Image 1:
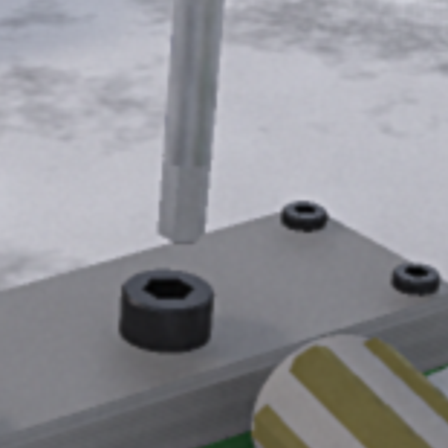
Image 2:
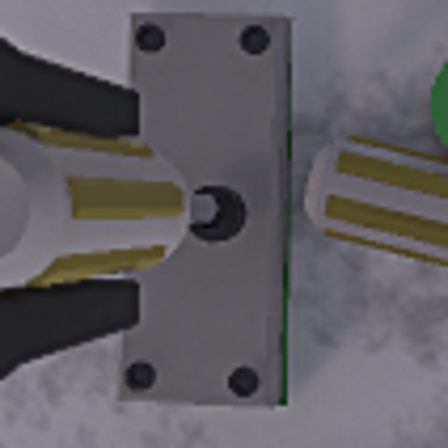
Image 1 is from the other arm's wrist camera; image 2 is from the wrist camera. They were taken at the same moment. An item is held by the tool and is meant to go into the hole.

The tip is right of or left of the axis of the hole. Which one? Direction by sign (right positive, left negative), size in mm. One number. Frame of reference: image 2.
0.4
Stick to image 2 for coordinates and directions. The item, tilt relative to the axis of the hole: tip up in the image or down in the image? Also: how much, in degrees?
0.0°
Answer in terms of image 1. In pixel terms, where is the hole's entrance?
[168, 288]
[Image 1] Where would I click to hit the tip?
[181, 234]
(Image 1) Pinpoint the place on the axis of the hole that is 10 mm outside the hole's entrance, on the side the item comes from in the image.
[173, 213]
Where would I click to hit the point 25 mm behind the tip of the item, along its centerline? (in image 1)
[196, 37]
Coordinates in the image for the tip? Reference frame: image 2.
[204, 208]
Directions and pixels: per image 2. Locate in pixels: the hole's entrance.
[211, 213]
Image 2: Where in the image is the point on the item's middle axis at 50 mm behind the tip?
[118, 208]
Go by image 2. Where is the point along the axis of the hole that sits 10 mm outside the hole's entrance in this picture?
[198, 214]
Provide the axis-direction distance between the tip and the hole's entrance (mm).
7.0 mm
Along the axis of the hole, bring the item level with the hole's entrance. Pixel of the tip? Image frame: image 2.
[213, 208]
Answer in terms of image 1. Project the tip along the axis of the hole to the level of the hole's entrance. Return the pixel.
[177, 287]
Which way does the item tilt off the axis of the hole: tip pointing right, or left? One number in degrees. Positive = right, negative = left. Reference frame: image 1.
0.0
